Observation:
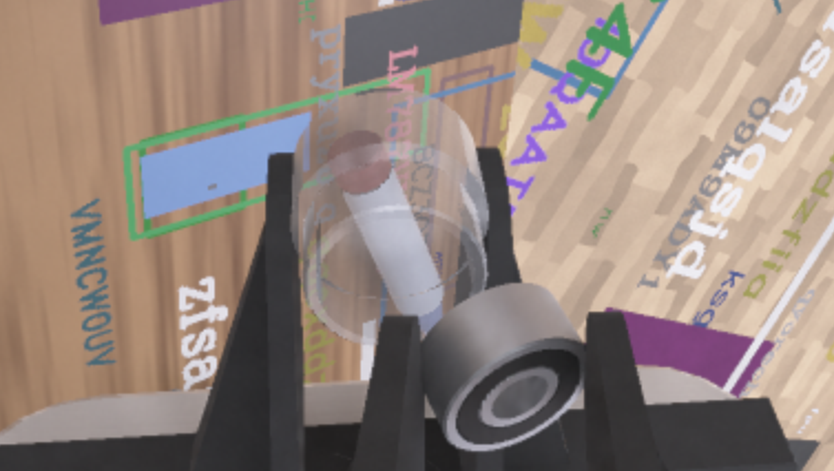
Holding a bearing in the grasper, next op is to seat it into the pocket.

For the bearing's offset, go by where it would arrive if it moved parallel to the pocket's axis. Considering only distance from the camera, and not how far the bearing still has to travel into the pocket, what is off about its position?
It is too far from the camera
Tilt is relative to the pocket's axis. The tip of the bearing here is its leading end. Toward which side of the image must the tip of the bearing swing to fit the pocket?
Right
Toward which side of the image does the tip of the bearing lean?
Left
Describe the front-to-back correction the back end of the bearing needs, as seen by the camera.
Leaning toward the camera
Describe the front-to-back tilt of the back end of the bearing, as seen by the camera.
Leaning away from the camera
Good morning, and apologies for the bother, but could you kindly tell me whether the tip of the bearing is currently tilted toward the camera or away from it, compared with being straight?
Toward
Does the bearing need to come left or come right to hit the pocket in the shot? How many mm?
Left, 9.2 mm
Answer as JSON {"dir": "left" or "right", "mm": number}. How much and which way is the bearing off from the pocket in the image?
{"dir": "right", "mm": 9.2}
